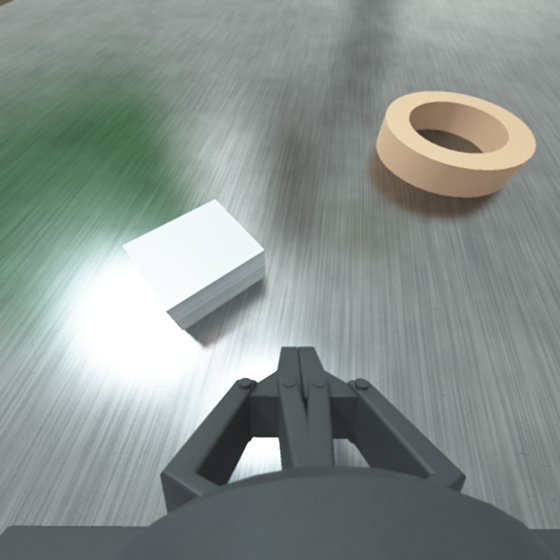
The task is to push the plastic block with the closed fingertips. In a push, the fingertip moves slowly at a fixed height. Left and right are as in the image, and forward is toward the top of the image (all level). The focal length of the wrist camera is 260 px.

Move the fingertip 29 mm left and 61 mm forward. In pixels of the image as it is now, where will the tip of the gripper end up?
(243, 256)

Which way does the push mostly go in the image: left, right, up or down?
up

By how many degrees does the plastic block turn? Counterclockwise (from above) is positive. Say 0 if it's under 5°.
22
